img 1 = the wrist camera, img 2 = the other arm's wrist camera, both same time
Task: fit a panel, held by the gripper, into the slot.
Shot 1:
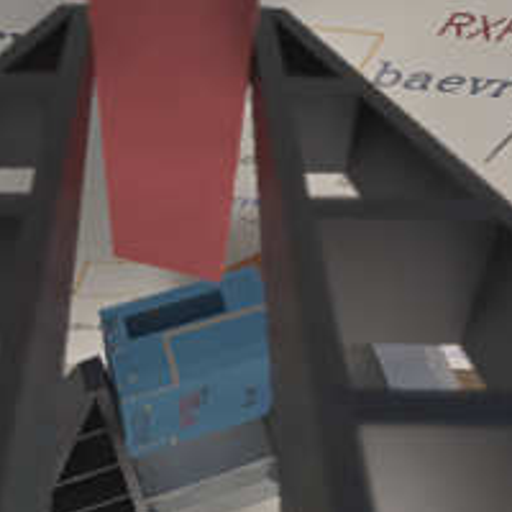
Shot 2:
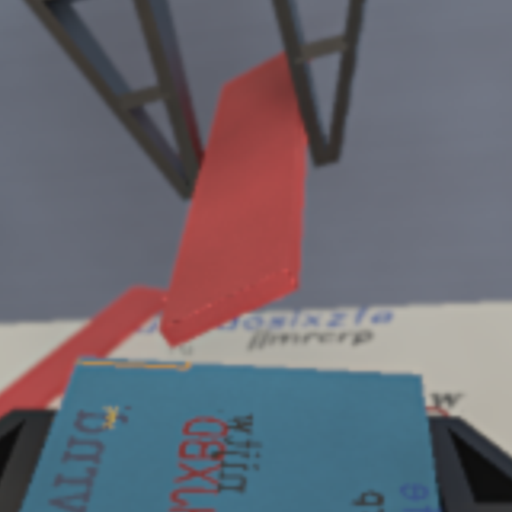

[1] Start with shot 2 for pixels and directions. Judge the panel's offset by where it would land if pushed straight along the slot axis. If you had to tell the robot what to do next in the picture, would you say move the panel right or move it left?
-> I'd say move it right.
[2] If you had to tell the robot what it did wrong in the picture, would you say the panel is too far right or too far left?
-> I'd say it's too far left.
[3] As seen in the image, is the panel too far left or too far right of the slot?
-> Too far left
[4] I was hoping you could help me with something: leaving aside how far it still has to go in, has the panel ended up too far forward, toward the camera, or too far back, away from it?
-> forward
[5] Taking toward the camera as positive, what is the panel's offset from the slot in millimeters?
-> 0.9 mm
